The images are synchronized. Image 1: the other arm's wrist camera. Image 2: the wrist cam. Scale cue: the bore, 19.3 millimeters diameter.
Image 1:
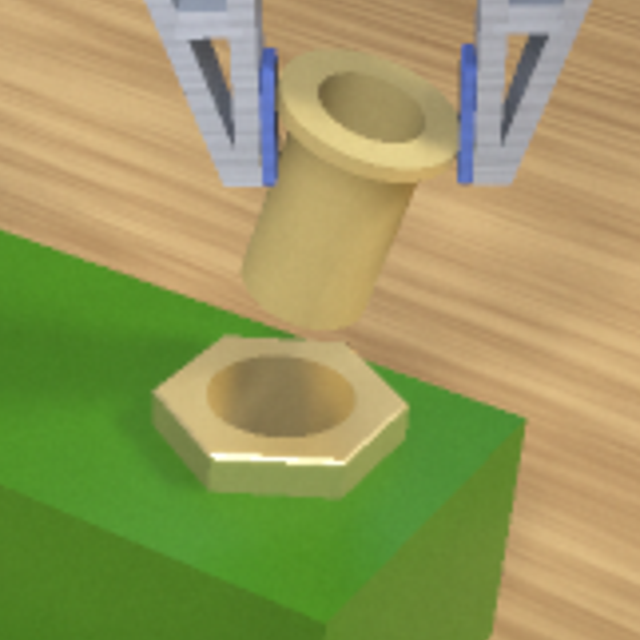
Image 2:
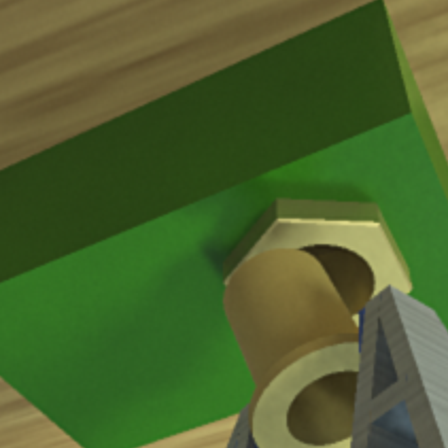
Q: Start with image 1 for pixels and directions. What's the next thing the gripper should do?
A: Swing the grasped spacer's tail end 14.2° left and 8.3° farther from the camera, pivoting on its tip. Shift the grasped spacer 2 mm left and 11 mm closer to the camera. Then push it straight in.
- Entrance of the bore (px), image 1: [280, 395]
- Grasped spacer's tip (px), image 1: [304, 285]
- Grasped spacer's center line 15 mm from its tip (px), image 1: [340, 191]
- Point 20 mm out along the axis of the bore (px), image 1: [288, 254]
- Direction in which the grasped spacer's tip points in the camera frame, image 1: [-0.26, 0.61, 0.75]
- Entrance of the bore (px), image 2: [319, 287]
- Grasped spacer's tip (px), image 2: [275, 294]
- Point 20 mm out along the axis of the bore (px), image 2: [328, 374]
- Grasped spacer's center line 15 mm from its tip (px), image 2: [305, 353]
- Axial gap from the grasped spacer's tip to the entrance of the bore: 10 mm
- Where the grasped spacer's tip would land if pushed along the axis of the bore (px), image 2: [273, 252]
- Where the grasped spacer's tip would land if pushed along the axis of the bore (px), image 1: [299, 351]
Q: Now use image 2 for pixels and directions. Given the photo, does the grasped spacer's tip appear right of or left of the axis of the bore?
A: Left
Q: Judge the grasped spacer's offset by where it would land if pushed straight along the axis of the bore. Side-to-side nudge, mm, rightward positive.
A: 7 mm
